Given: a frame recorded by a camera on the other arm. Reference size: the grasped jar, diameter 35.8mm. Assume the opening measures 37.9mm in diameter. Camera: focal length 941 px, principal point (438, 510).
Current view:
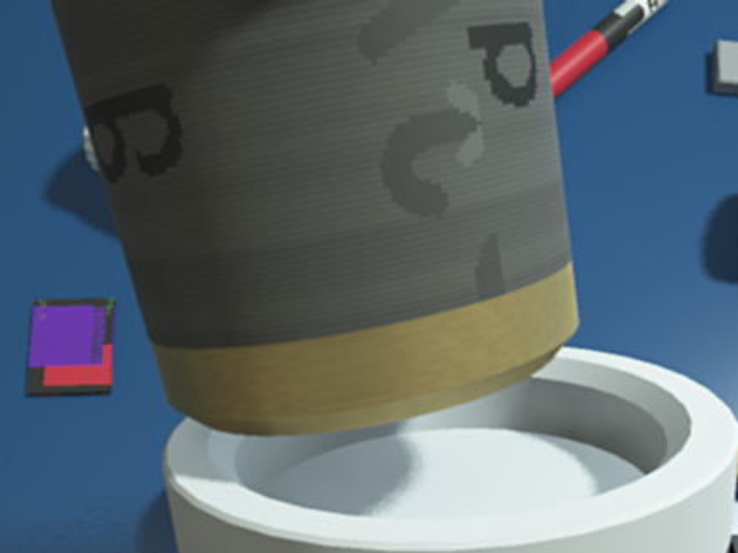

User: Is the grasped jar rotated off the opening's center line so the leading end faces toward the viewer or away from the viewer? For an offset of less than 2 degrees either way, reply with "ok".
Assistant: toward

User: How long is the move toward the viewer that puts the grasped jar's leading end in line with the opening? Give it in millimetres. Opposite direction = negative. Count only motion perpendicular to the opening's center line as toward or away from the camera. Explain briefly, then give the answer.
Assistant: Leading end at (377, 373), opening at (448, 416)
Gap along the axis ≈ 3.8 mm
Pushed straight in, it lands at (380, 414)
Its miss has a component of 6.7 px away from the viewer
Scale that way ≈ 3.73 px/mm
Offset = 6.7 / 3.73 = 1.8 mm
So: 1.8

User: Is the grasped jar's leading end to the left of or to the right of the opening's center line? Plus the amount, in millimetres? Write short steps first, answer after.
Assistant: Leading end at (377, 373), opening at (448, 416)
Gap along the axis ≈ 3.8 mm
Pushed straight in, it lands at (380, 414)
Its miss has a component of 67.5 px to the left
Scale that way ≈ 11.26 px/mm
Offset = 67.5 / 11.26 = 6.0 mm
So: left, 6.0 mm

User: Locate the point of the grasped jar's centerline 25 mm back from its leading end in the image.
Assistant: (314, 64)

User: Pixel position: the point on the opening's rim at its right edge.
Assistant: (661, 404)

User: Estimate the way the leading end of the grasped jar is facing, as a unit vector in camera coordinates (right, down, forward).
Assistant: [0.17, 0.91, 0.37]

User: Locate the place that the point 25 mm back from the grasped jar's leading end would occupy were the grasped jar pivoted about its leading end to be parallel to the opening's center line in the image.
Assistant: (352, 59)

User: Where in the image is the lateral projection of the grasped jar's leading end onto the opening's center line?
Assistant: (446, 375)
